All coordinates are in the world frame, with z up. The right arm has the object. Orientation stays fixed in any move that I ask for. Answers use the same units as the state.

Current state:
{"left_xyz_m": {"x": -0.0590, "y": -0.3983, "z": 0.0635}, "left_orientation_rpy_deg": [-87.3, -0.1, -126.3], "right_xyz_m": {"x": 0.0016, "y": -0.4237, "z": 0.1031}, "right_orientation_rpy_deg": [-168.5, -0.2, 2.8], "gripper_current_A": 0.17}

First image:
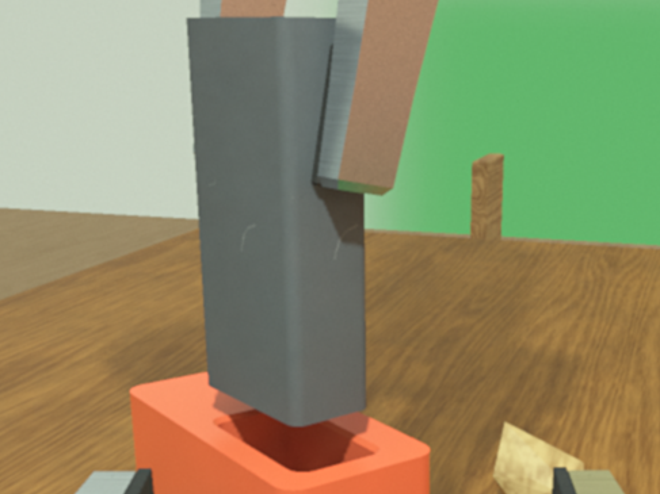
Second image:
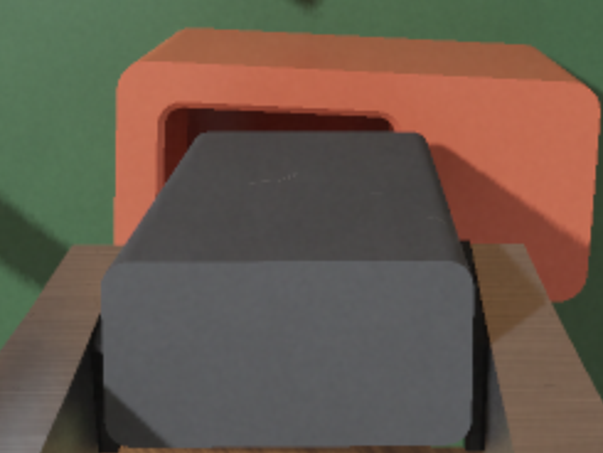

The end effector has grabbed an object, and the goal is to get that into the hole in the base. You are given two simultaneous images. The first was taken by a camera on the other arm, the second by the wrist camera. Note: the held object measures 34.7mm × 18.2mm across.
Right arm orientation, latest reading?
[-168.5, -0.2, 2.8]
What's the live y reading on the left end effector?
-0.3983 m
